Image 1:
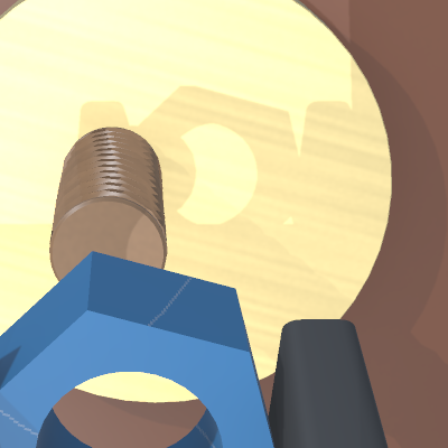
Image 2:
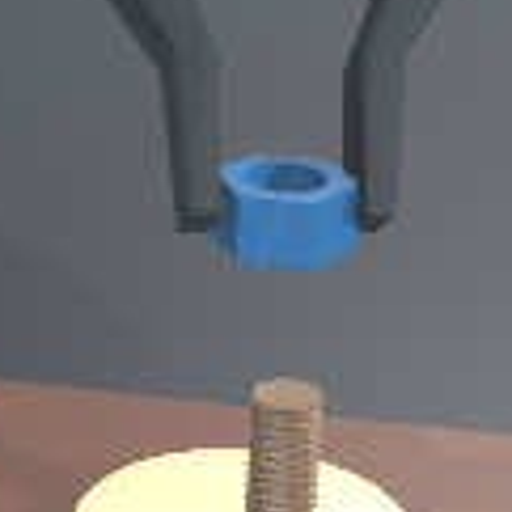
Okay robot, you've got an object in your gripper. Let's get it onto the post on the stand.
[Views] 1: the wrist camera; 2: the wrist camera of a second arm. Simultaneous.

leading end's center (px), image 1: (129, 381)
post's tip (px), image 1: (107, 254)
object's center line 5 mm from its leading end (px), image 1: (129, 416)
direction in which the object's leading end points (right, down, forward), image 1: [0.00, -0.22, 0.98]
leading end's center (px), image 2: (282, 244)
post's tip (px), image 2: (287, 393)
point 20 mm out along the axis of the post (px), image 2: (294, 272)
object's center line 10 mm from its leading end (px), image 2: (285, 178)
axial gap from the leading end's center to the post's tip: 24.4 mm
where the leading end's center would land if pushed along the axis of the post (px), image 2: (273, 393)
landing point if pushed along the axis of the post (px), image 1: (129, 254)
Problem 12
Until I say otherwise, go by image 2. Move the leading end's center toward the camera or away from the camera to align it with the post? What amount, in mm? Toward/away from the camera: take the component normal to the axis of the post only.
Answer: away, 0.3 mm
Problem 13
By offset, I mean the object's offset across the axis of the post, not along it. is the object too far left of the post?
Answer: yes
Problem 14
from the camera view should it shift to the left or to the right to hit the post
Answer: to the right
